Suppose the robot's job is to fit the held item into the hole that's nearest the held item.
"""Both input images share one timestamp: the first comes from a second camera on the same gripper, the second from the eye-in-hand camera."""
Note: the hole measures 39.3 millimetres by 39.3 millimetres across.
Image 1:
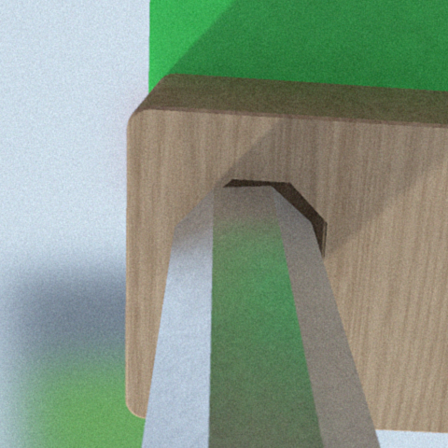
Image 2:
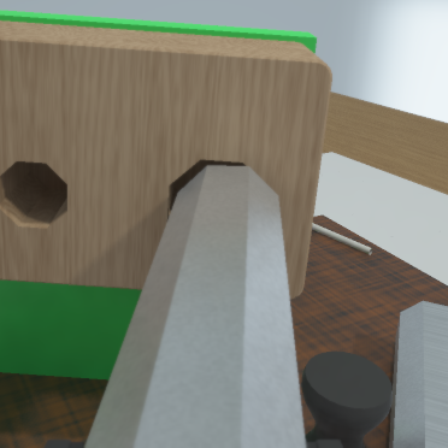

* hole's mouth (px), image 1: [257, 245]
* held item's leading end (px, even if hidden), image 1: [243, 249]
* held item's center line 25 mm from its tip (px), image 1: [246, 287]
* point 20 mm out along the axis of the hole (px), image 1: [255, 273]
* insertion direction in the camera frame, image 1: [-0.02, -0.31, 0.95]
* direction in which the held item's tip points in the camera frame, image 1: [-0.08, -0.33, 0.94]
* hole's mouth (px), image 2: [217, 208]
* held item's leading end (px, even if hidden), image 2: [227, 212]
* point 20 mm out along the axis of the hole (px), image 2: [218, 230]
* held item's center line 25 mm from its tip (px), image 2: [224, 239]
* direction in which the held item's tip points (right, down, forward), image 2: [0.08, -0.28, 0.96]
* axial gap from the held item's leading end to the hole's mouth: 0.0031 m
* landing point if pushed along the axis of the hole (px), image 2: [227, 209]
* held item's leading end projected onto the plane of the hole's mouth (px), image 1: [244, 245]
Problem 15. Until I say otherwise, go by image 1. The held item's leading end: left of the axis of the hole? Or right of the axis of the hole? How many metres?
0.0038 m left
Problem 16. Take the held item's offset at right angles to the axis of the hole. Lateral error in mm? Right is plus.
-3.8 mm
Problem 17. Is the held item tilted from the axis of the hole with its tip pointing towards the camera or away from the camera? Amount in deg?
1 degree towards
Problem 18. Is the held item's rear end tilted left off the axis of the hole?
no
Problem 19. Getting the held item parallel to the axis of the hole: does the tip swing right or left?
right
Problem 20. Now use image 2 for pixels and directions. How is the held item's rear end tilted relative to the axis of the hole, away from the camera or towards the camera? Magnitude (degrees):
1 degree towards
